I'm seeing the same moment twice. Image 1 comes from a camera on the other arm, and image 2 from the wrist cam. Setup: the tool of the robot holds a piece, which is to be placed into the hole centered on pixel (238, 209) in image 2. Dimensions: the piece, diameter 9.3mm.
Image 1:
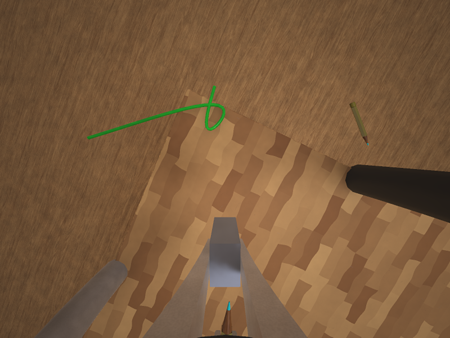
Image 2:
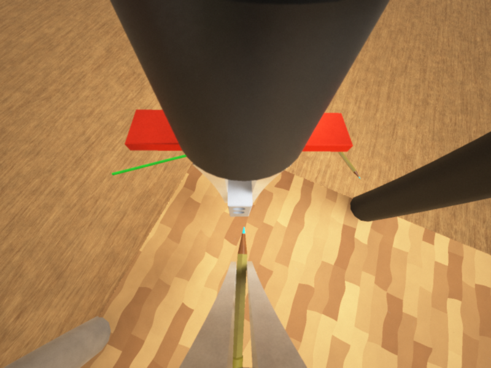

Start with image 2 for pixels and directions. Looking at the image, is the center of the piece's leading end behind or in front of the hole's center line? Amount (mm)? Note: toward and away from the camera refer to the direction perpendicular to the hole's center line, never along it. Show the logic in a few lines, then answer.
Image 2: leading end at [244, 227], hole at [238, 209]
Image 1: leading end at [229, 301], hole at [223, 276]
Let g be the gap along the axis, d the offset away from image 2's camera, and s the offset to the right in image 2
s ≈ 4.4 mm
In image 2 it looks 15.8 mm out along the axis: 0.97 g + 0.23 d = 15.8
In image 1 it looks 16.3 mm out along the axis: 0.79 g - 0.61 d + 0.02 s = 16.3
Solving: g = 17.3 mm, d = -4.2 mm
So: 4.2 mm in front
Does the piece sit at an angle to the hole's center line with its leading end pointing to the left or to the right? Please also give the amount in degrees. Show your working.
Leading end at [244, 227]
50 mm back along its center line: [240, 292]
If it were straight, that would be at [245, 292]
The difference has a component of 5.3 px to the left
At about 1.29 px/mm, that's 5.3 / 1.29 = 4.1 mm
Its back end leans asin(4.1 / 50) = 5° that way, so its leading end points to the right
So: 5 degrees right
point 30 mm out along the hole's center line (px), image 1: [223, 311]
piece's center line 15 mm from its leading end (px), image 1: [227, 320]
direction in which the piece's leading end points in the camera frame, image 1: [0.08, -0.99, -0.06]
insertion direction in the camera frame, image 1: [0.00, -1.00, -0.07]
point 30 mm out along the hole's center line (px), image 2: [239, 242]
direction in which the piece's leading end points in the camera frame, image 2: [0.06, -0.93, 0.37]
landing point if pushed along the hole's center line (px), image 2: [243, 207]
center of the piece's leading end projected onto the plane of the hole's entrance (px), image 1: [229, 280]
